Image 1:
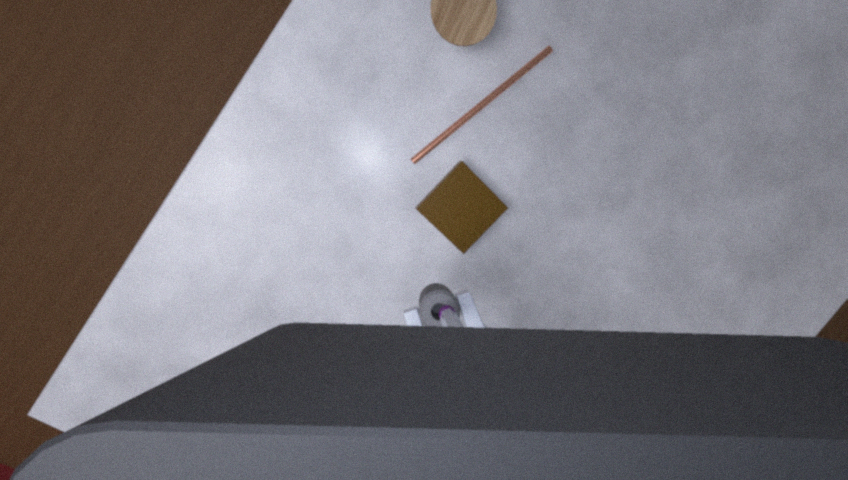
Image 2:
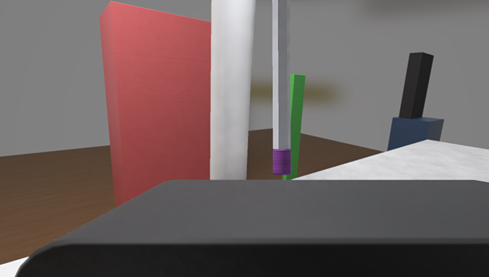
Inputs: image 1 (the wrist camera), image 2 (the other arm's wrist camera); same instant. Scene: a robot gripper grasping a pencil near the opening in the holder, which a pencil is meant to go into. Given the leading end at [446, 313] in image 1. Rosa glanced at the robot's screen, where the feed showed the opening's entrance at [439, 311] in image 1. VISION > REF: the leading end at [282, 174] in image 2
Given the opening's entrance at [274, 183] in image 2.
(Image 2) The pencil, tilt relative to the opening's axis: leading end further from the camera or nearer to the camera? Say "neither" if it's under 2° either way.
neither

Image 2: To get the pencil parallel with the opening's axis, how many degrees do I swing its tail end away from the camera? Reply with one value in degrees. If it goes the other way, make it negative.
0

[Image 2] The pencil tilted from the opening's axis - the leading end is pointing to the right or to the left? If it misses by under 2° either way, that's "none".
none
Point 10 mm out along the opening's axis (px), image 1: [440, 313]
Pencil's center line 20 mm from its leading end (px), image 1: [448, 317]
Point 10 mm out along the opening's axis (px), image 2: [274, 166]
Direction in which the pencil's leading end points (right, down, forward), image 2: [0.00, 1.00, -0.04]
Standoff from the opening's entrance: 6 mm
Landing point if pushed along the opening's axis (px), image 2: [282, 183]
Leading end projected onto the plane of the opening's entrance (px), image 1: [446, 311]
